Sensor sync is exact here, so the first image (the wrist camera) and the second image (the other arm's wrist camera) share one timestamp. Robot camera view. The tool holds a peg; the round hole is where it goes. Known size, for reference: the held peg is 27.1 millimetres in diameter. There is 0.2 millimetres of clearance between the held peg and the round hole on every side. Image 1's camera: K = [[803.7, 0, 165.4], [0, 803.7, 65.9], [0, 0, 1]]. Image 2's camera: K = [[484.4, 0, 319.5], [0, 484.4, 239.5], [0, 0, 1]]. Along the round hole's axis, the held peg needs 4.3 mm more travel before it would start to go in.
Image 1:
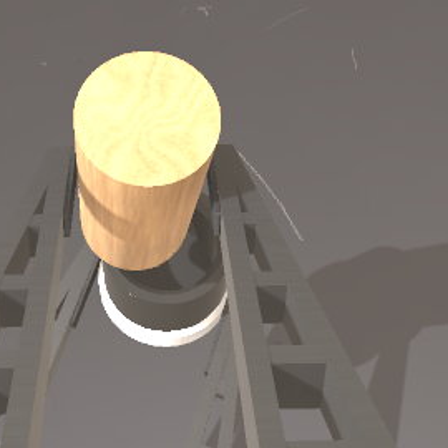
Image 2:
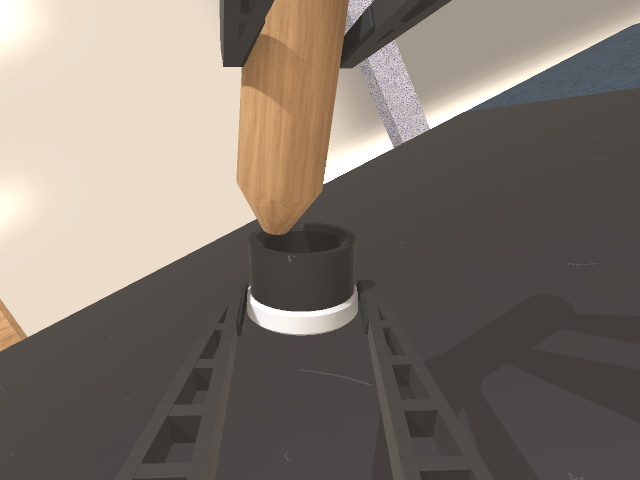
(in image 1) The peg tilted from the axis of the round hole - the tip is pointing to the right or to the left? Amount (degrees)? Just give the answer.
Left, 3.0 deg
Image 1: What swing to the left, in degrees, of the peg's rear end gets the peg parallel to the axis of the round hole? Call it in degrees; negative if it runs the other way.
+3.0
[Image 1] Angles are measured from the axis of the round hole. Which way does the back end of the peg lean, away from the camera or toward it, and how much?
Toward the camera, 11.8 degrees.
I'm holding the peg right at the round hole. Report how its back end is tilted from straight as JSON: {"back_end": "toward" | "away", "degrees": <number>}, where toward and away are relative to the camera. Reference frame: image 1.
{"back_end": "toward", "degrees": 11.8}
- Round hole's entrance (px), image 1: (167, 240)
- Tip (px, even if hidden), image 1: (132, 234)
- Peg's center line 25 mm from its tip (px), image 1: (136, 205)
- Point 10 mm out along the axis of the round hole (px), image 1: (168, 222)
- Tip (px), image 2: (275, 228)
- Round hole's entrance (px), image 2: (302, 237)
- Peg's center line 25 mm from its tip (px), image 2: (282, 156)
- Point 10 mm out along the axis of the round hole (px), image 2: (301, 208)
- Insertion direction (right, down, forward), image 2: [0.00, 0.95, 0.32]
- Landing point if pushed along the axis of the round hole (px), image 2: (276, 240)
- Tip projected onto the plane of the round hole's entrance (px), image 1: (132, 241)
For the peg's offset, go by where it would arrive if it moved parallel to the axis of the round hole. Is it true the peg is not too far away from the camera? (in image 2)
Yes
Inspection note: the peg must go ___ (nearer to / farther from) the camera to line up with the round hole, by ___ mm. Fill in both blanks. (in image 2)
Farther from, 3 mm
